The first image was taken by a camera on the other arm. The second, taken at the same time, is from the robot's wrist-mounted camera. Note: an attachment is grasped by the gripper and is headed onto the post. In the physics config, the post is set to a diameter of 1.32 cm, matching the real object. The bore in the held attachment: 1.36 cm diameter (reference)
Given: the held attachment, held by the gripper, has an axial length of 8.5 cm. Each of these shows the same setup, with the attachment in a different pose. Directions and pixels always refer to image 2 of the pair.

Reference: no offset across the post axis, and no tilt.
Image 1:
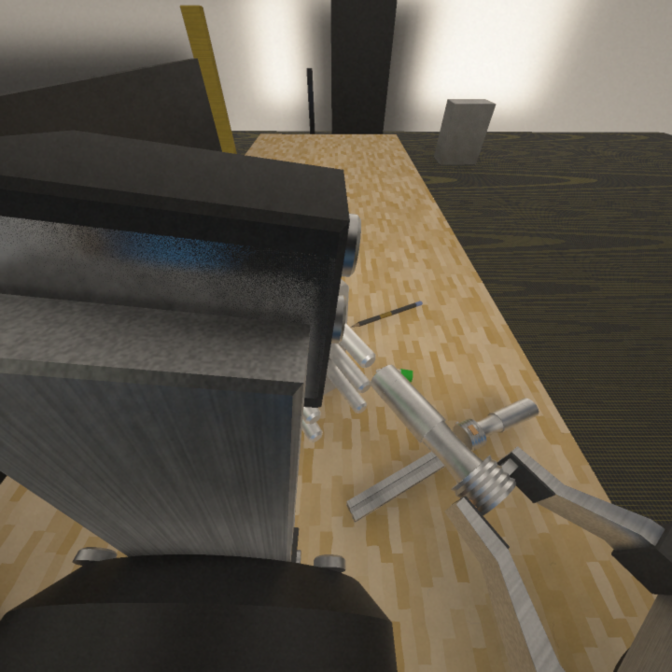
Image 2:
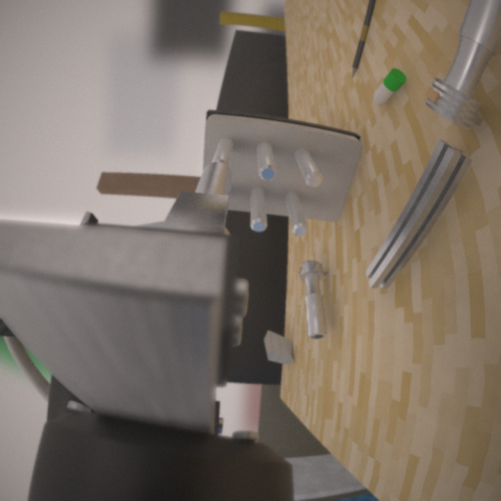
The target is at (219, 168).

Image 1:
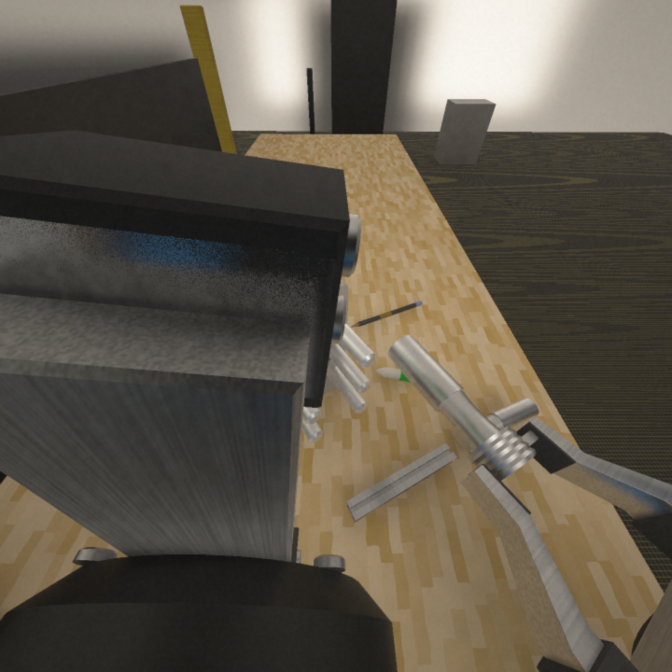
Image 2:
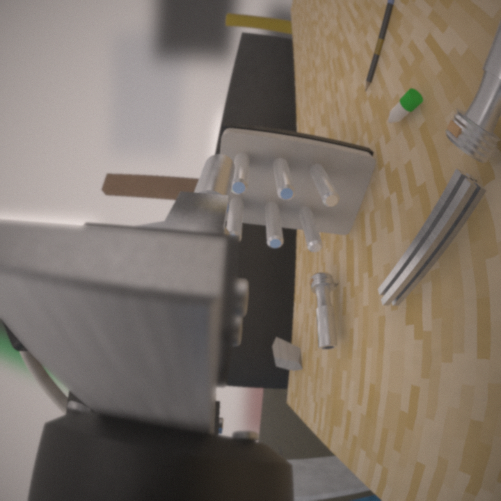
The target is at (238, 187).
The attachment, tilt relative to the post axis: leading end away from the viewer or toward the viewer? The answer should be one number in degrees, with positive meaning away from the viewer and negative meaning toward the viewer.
-4.5

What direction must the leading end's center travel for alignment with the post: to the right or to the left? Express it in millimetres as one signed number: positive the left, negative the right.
-15.3

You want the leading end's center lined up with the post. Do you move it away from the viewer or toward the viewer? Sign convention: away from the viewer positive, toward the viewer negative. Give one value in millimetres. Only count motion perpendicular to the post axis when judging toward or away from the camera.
15.8

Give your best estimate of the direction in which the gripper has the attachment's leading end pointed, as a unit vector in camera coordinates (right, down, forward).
[0.02, -0.70, 0.72]

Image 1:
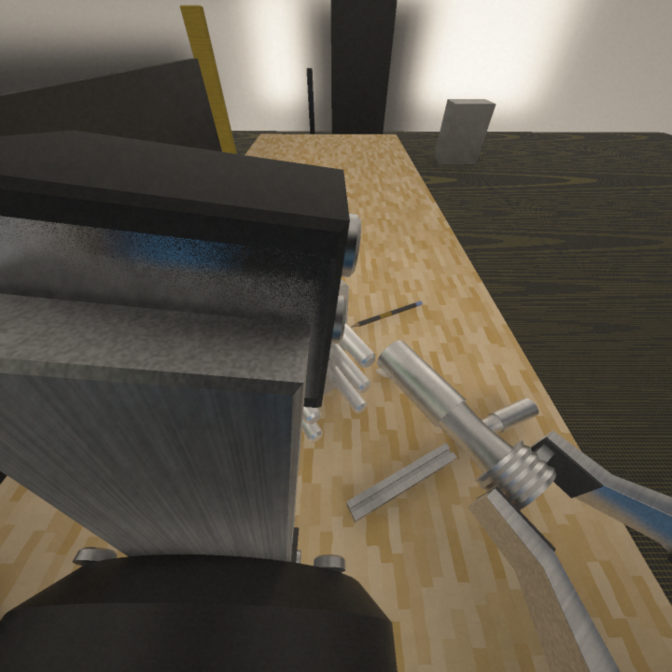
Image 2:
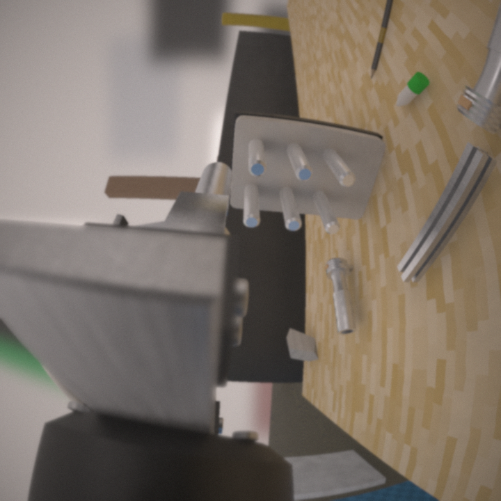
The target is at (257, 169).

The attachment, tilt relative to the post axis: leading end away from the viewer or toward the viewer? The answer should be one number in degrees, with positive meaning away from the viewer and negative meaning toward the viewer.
0.0

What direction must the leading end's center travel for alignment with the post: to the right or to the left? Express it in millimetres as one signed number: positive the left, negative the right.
-26.9

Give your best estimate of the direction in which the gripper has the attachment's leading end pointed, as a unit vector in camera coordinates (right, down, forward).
[0.00, -0.64, 0.77]

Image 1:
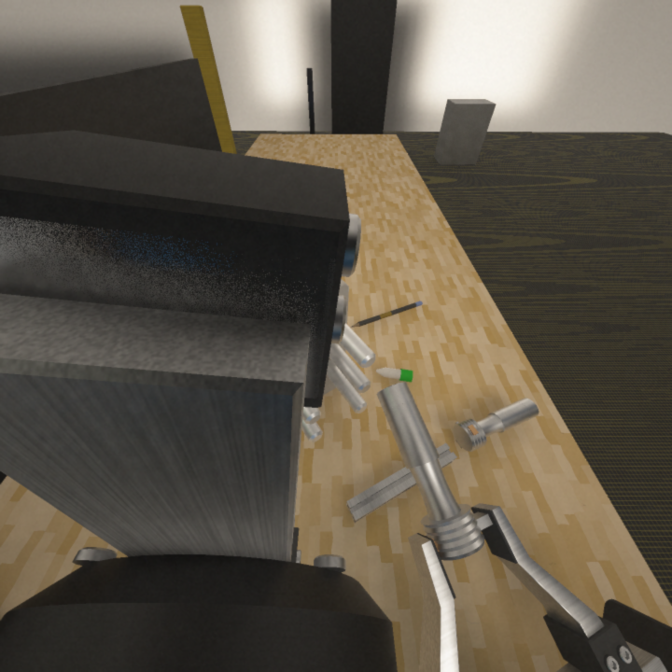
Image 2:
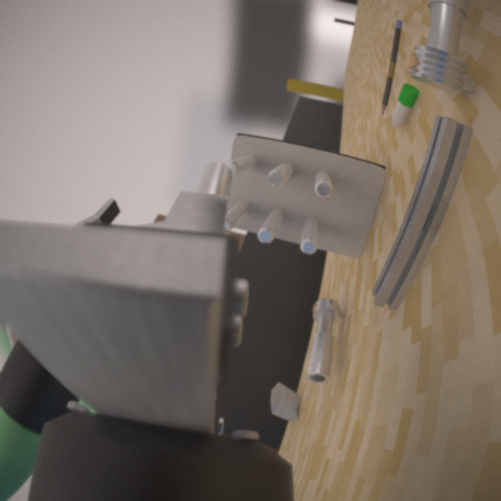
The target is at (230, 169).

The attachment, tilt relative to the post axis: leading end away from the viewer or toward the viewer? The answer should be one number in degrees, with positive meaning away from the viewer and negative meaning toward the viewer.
7.5

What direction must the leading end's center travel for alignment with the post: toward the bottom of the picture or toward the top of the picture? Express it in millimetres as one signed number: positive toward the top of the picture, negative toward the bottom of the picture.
1.0

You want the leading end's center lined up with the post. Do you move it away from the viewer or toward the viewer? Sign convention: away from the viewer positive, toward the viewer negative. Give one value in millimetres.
-1.9

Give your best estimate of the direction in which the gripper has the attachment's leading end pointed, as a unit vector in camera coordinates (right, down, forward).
[0.00, -0.64, 0.77]

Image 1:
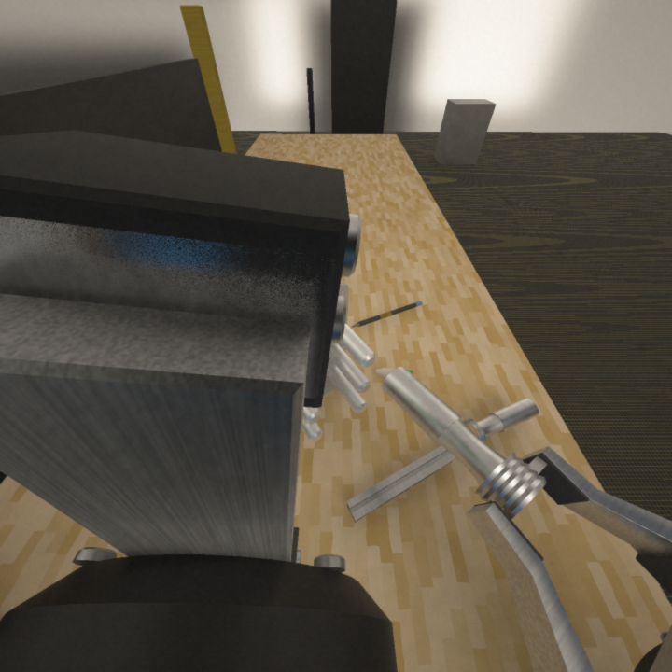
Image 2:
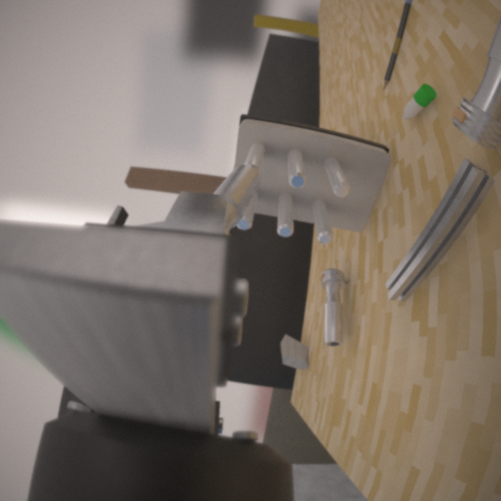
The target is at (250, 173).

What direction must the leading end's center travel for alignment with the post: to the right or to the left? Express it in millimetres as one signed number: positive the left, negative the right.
-2.4

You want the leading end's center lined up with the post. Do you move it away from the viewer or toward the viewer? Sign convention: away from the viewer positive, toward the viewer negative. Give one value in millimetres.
3.3

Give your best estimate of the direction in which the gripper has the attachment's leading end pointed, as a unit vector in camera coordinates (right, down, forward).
[0.24, -0.61, 0.76]

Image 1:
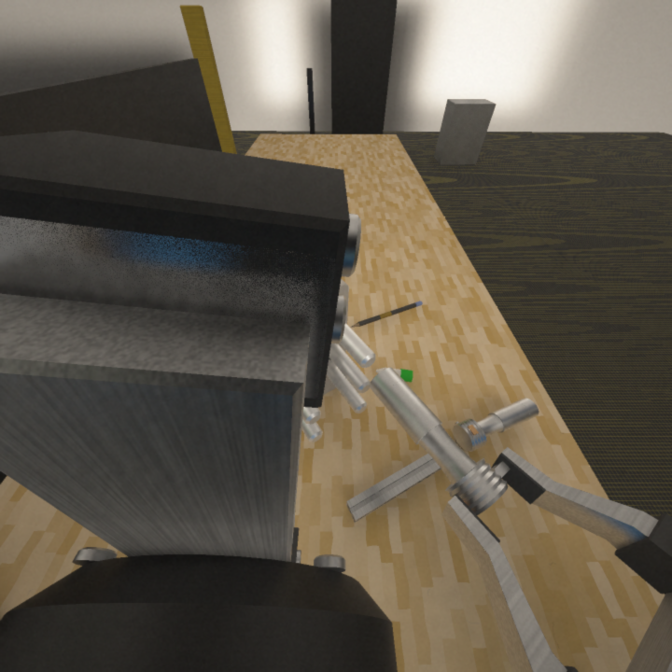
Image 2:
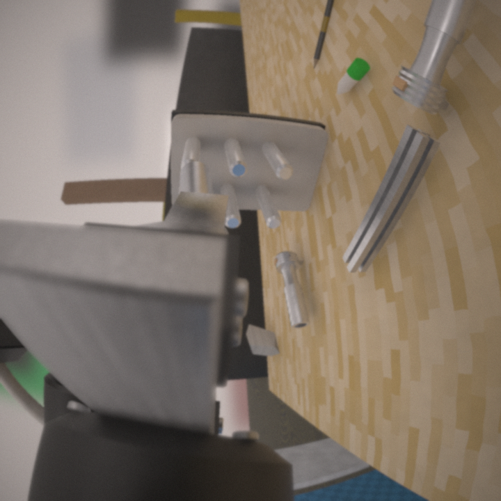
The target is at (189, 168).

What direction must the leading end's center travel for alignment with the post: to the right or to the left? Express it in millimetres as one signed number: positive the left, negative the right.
4.0

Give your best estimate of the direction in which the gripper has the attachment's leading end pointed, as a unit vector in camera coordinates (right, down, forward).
[-0.19, -0.65, 0.74]
